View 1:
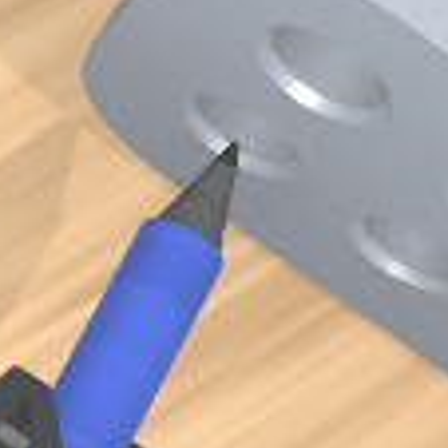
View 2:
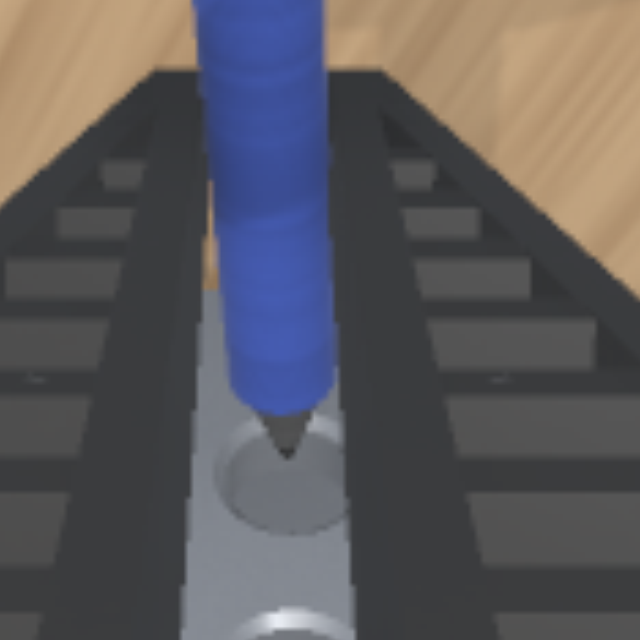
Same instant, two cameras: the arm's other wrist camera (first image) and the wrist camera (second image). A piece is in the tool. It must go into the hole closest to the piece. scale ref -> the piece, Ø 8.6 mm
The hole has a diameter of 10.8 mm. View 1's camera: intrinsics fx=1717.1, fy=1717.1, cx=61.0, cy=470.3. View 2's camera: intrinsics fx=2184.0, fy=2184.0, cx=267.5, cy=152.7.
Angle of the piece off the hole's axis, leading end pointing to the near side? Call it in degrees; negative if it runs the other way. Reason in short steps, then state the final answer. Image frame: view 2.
If it were straight, the piece would be seen about 39° from end-on
It's seen about 35° from end-on
Its back end leans 39 - 35 = 4° to the near side, so its leading end points to the far side
Final answer: -4
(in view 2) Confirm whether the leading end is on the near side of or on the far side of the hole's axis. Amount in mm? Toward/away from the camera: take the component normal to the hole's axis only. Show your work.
View 2: leading end at (288, 455), hole at (291, 471)
View 1: leading end at (236, 144), hole at (240, 136)
Let g be the gap along the axis, d the offset away from view 2's camera, and s the offset to the right in view 2
s ≈ -0.3 mm
In view 2 it looks 1.3 mm out along the axis: 0.62 g + 0.78 d = 1.3
In view 1 it looks 0.7 mm out along the axis: 0.92 g + 0.38 d - 0.07 s = 0.7
Solving: g = 0.1 mm, d = 1.6 mm
Final answer: far side, 1.6 mm
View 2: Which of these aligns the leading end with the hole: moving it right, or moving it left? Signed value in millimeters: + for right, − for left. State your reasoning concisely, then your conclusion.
Leading end at (288, 455), hole at (291, 471)
Gap along the axis ≈ 0.2 mm
Pushed straight in, it lands at (288, 457)
Its miss has a component of 3.8 px left
Scale that way ≈ 12.24 px/mm
Offset = 3.8 / 12.24 = 0.3 mm
Final answer: 0.3
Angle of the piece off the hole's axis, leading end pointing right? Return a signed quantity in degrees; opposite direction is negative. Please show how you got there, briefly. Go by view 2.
Leading end at (288, 455)
30 mm back along its center line: (272, 212)
If it were straight, that would be at (290, 193)
The difference has a component of 18.3 px left
At about 13.85 px/mm, that's 18.3 / 13.85 = 1.3 mm
Its back end leans asin(1.3 / 30) = 2° that way, so its leading end points right
Final answer: 2
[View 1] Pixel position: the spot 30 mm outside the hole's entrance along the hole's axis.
(75, 406)
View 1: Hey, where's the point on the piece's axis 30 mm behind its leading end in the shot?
(91, 416)
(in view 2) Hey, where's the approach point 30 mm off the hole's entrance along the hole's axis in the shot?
(294, 209)
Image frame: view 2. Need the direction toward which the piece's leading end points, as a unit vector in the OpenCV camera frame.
[0.05, 0.69, 0.73]
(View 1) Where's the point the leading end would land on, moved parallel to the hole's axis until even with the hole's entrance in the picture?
(237, 142)
